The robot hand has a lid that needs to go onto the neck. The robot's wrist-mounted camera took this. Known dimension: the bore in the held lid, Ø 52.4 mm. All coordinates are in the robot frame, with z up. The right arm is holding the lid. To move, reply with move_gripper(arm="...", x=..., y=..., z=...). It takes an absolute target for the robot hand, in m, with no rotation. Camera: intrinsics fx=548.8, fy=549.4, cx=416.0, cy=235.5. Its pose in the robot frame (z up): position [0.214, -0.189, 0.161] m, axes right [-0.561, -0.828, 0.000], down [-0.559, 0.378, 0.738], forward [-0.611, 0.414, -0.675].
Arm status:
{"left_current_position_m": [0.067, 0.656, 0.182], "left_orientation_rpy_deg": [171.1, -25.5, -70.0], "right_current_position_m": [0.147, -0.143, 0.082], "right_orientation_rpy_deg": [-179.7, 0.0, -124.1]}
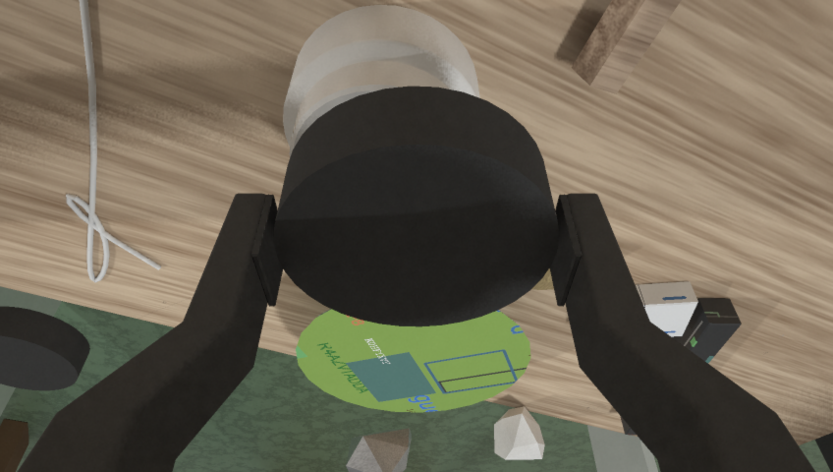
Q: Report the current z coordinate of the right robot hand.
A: 0.082 m
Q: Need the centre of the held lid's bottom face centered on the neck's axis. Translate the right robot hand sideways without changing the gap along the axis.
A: move_gripper(arm="right", x=0.137, y=-0.124, z=0.082)
